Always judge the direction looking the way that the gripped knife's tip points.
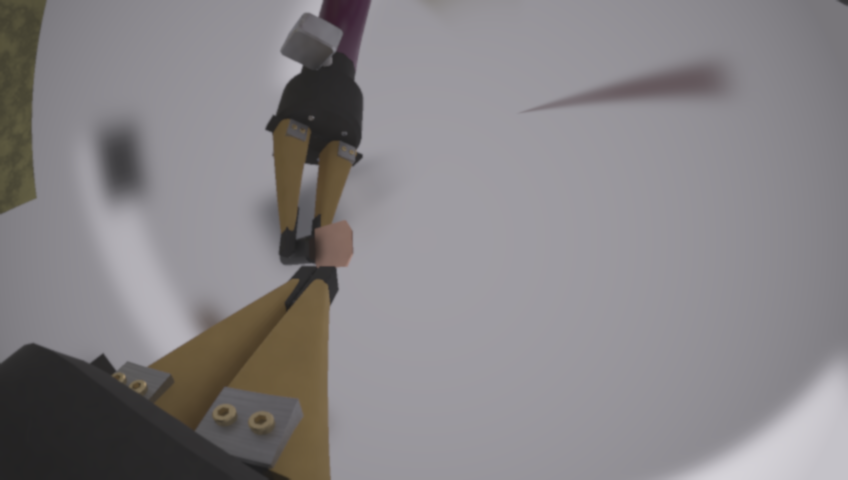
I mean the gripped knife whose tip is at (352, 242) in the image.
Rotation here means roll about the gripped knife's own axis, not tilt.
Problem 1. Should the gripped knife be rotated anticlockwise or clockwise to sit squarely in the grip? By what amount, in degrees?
Anticlockwise, 13 degrees
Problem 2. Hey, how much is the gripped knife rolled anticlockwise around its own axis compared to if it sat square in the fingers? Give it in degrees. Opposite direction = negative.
-13
